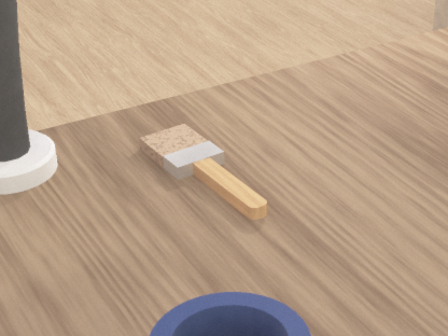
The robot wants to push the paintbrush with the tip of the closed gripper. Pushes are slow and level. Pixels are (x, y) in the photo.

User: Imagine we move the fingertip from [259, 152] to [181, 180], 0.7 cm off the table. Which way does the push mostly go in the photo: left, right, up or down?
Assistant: left

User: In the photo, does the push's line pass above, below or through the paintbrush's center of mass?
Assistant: Below it

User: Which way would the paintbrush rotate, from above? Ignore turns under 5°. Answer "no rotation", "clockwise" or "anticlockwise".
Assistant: clockwise
